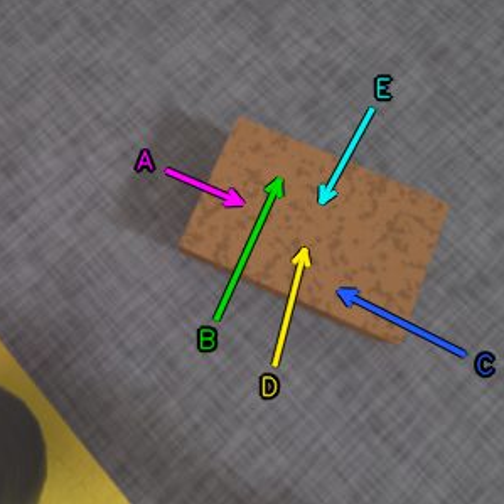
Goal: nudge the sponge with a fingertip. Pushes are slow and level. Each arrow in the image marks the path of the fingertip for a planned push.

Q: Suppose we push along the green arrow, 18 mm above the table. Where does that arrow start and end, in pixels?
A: From [216, 318] to [279, 180]

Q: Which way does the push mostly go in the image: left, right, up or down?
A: up

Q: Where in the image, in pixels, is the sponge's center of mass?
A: [308, 230]

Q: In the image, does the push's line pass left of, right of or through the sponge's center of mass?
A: Left of it

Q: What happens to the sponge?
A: It slides, and turns clockwise by about 40° (seen from above).
